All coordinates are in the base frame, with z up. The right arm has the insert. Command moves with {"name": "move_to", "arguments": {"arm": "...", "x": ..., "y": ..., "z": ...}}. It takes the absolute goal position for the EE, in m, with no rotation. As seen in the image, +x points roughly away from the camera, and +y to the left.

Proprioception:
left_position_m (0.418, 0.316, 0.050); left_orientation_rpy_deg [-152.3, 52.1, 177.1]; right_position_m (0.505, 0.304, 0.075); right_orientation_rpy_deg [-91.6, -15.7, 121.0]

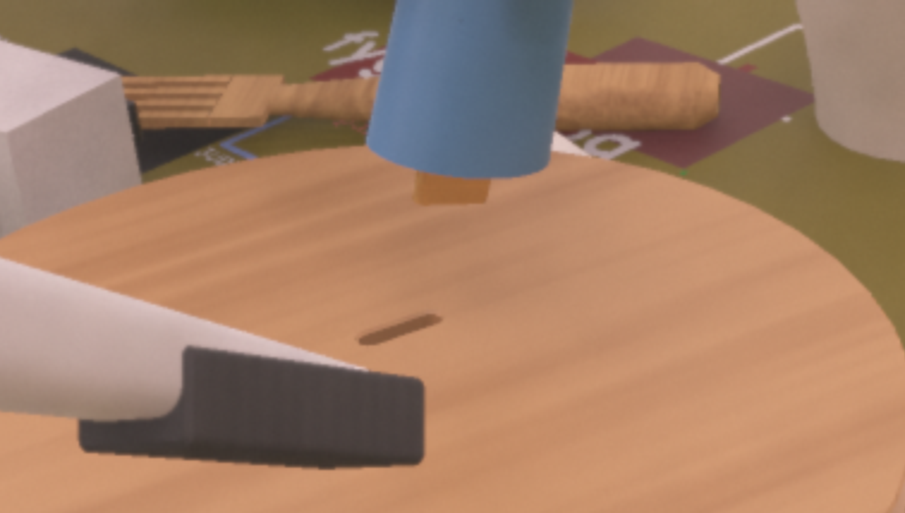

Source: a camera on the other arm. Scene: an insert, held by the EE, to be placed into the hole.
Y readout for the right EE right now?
0.304
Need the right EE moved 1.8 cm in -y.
{"name": "move_to", "arguments": {"arm": "right", "x": 0.505, "y": 0.286, "z": 0.075}}
